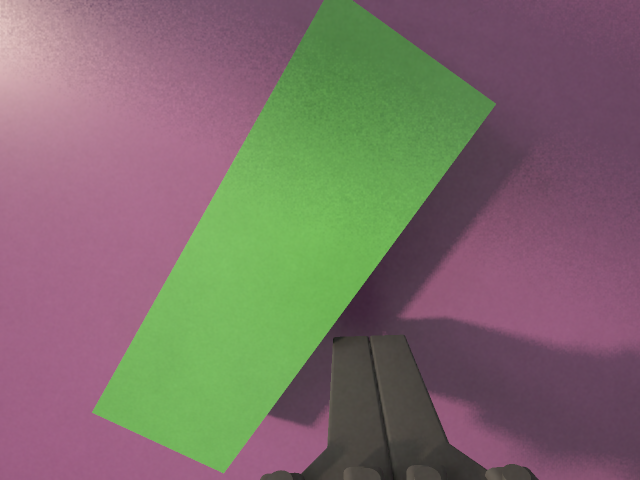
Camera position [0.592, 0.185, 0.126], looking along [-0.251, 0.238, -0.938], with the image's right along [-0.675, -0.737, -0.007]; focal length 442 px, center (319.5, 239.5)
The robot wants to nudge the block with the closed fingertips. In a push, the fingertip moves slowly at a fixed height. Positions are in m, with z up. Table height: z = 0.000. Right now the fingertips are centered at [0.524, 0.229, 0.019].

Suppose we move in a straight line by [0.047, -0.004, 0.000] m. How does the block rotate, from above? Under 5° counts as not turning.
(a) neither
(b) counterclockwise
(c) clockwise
a

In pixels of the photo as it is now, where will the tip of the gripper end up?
[263, 252]

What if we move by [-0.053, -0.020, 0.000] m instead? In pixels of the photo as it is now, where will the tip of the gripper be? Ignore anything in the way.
[530, 443]
